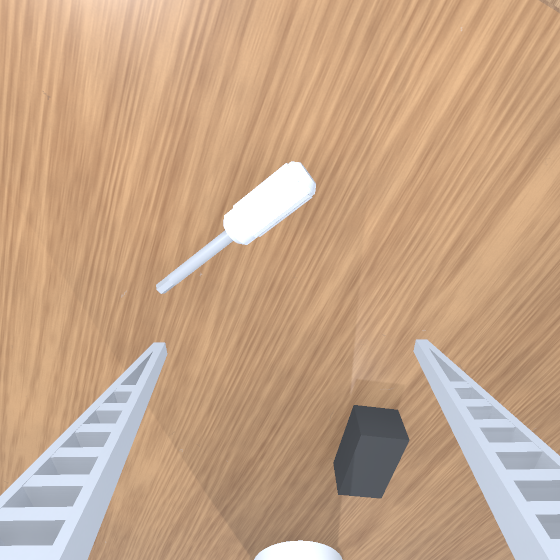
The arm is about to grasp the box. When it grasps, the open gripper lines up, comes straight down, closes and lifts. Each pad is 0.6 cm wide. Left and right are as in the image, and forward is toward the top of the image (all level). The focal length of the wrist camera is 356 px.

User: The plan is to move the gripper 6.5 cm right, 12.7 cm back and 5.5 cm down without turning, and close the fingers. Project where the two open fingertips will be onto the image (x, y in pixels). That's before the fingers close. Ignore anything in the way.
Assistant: (308, 442) and (448, 441)

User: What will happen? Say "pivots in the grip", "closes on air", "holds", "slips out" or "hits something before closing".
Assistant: holds

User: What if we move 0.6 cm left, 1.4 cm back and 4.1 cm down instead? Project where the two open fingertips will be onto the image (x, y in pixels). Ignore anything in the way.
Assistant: (179, 319) and (370, 317)

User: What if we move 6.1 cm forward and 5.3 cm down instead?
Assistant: (178, 163) and (398, 161)

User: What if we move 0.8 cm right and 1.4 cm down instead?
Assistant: (193, 327) and (421, 324)

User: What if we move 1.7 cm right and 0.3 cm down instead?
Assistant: (211, 343) and (455, 340)
